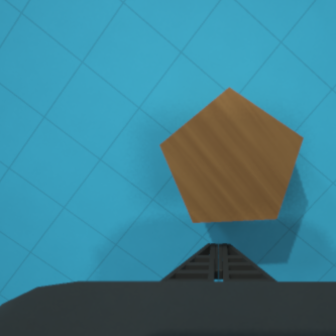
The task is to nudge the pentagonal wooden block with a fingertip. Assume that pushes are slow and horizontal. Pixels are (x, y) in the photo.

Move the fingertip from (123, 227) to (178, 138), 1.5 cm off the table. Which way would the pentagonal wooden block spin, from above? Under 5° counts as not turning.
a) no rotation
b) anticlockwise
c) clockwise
c
